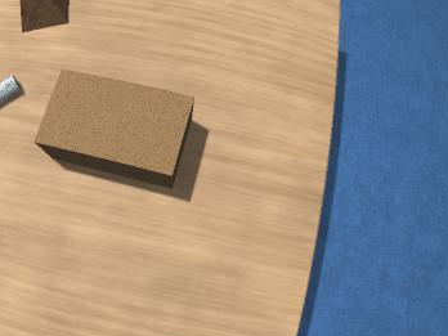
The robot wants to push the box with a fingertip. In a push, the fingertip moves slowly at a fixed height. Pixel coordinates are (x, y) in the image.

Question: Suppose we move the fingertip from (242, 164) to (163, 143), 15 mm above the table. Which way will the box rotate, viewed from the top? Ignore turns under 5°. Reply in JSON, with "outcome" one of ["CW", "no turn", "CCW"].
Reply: {"outcome": "no turn"}
